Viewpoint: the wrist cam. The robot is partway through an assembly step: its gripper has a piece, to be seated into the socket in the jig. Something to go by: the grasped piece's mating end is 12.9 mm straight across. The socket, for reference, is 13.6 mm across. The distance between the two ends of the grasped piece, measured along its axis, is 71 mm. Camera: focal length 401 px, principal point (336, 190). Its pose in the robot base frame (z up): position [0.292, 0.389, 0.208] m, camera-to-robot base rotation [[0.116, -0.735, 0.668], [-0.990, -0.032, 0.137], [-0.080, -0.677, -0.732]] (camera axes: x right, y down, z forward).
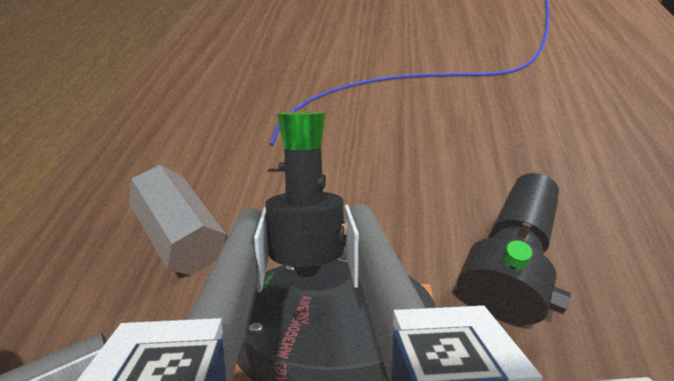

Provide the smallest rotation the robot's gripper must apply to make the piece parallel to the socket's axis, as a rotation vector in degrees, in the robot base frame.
[0, 0, 0]
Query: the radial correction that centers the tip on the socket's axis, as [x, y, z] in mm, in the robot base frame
[-9.9, -3.1, 6.4]
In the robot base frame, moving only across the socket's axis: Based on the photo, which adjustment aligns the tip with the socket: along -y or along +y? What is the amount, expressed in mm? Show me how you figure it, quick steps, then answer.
Move right ≈ 0.4 mm, along [0.19, -0.98, -0.12]
Move to the far side ≈ -12.2 mm, along [0.82, 0.22, -0.53]
y: 0.4 × -0.98 + -12.2 × 0.22 = -3.1 mm
=> -y, 3.1 mm
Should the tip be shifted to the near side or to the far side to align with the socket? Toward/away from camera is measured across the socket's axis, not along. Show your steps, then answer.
Tip at (307, 272), socket at (309, 314)
Gap along the axis ≈ 13.9 mm
Pushed straight in, it lands at (307, 299)
Its miss has a component of 14.5 px to the far side
Scale that way ≈ 1.19 px/mm
Offset = 14.5 / 1.19 = 12.2 mm
=> near side
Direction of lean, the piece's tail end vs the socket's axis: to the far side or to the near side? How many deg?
0°
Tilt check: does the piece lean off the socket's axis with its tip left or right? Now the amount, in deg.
right, 1°
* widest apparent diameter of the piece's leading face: 21 px
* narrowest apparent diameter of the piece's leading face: 9 px
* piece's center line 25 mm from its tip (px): (305, 219)
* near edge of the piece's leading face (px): (307, 277)
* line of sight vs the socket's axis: 58°
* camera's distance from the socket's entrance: 18.1 cm
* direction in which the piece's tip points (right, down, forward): [0.01, 0.97, 0.25]
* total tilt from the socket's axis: 1°
